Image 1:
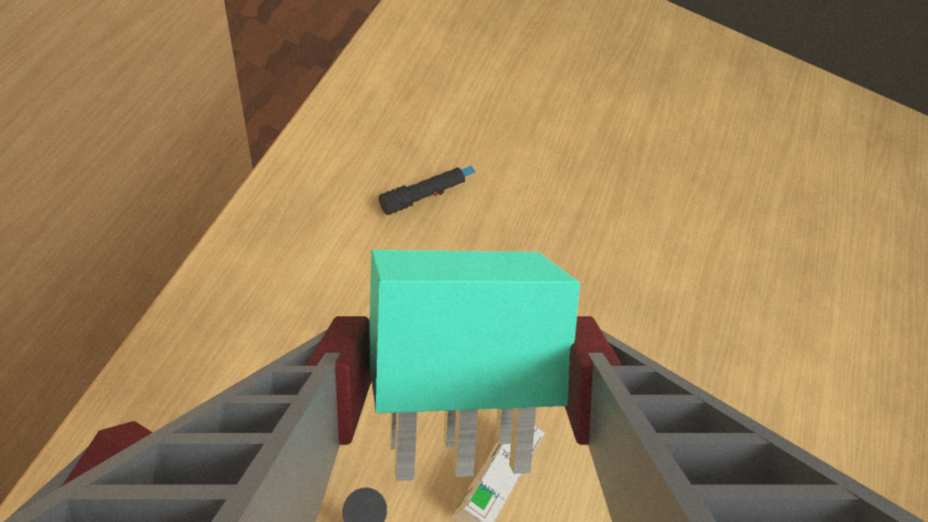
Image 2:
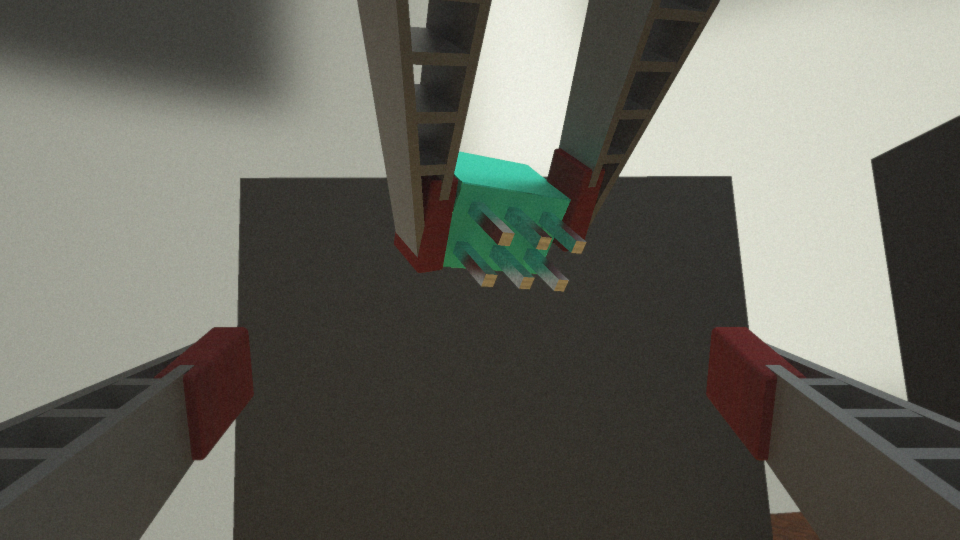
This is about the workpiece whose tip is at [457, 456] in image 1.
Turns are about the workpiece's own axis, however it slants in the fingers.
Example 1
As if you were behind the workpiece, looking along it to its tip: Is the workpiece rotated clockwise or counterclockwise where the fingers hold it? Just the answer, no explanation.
Counterclockwise
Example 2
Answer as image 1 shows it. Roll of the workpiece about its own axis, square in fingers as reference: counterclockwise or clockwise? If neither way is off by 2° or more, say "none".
Counterclockwise
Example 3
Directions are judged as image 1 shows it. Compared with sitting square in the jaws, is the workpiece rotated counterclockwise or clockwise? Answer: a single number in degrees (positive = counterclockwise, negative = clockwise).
11
